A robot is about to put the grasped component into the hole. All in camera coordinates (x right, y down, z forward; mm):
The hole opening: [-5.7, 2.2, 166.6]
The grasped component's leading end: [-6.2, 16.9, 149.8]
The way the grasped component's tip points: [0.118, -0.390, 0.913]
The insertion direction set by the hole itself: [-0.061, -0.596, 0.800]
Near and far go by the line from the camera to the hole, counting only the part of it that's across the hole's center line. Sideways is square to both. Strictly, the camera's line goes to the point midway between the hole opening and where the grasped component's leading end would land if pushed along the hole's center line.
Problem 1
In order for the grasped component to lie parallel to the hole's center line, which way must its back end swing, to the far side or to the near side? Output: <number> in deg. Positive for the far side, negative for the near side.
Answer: +14

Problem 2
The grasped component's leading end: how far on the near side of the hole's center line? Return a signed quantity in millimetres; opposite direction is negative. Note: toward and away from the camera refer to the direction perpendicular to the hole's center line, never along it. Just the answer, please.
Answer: -1.7

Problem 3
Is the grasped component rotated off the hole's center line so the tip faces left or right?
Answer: Right
